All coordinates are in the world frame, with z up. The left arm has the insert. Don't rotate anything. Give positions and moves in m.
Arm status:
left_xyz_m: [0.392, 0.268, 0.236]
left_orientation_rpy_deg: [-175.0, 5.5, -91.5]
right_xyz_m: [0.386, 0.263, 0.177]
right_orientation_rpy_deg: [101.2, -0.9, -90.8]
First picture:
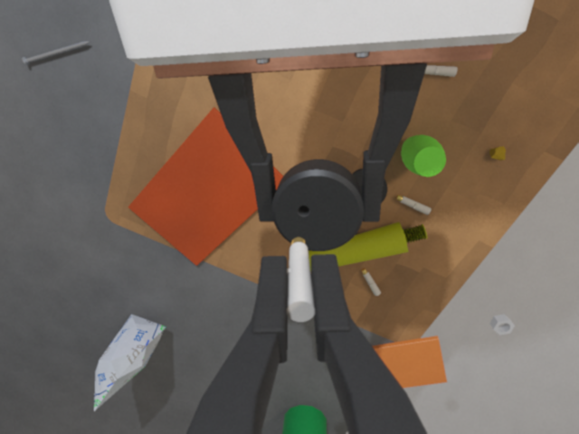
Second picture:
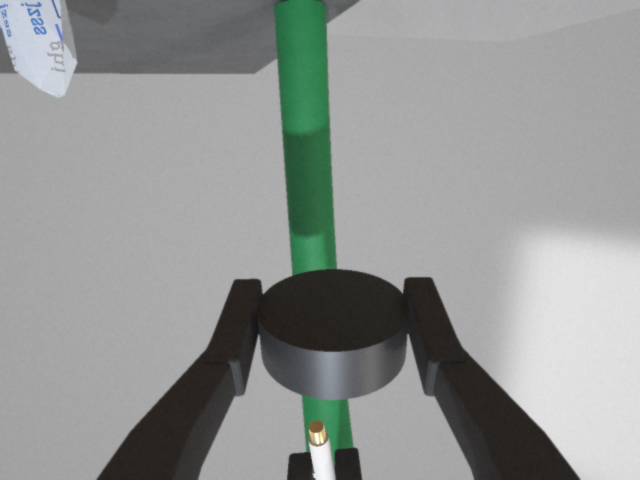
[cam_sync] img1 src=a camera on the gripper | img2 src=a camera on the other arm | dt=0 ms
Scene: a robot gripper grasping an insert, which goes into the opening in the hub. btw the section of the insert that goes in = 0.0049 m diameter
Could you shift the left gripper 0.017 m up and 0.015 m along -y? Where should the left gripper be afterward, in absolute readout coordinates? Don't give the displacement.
[0.392, 0.253, 0.253]

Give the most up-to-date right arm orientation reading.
[101.2, -0.9, -90.8]
